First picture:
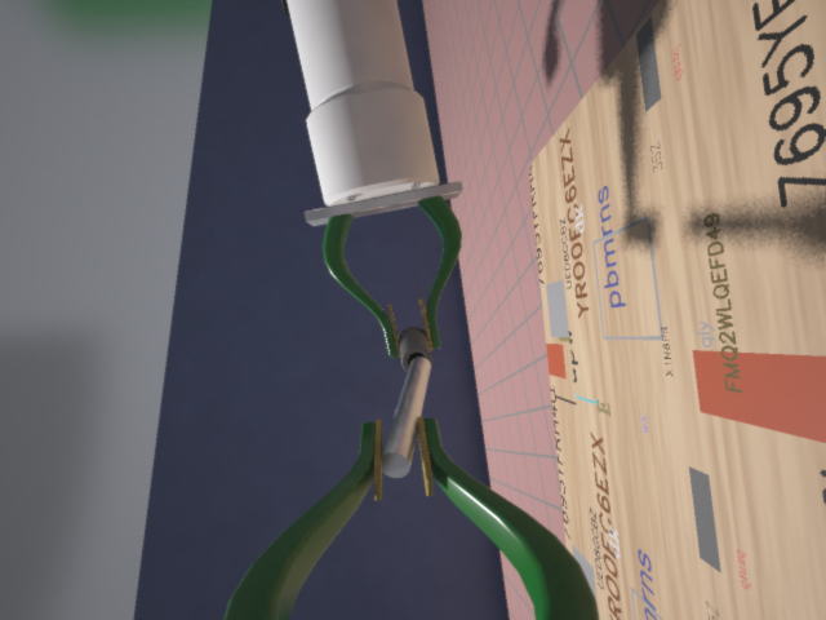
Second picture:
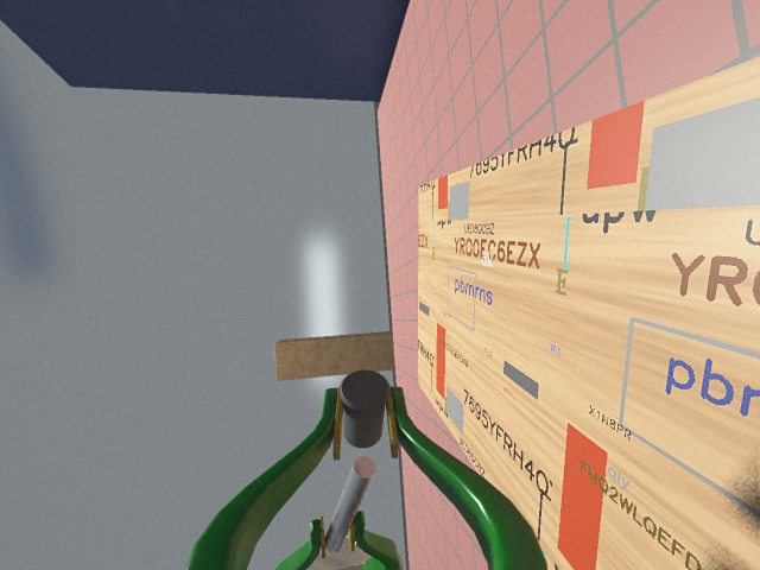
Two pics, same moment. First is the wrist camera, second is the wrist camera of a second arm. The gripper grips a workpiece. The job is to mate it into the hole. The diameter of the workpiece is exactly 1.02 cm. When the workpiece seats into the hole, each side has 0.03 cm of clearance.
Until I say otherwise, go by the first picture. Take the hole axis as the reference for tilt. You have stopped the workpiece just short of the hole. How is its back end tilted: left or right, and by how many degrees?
Left, 12°

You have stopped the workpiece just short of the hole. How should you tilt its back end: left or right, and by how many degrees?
Right, 12°

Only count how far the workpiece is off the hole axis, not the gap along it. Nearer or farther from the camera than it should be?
nearer

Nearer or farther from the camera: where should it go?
farther
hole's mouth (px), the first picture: [417, 361]
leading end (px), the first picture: [420, 366]
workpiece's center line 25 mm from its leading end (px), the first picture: [413, 392]
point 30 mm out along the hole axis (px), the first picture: [422, 389]
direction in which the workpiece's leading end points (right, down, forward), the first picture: [0.14, -0.32, 0.94]
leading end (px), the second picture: [364, 466]
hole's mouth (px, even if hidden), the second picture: [362, 430]
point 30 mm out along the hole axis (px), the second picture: [360, 468]
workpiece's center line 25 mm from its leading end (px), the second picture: [352, 497]
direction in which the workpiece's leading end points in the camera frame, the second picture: [0.27, -0.84, -0.47]
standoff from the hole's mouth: 17.7 mm
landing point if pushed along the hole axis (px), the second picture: [366, 443]
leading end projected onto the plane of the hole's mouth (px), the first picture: [417, 351]
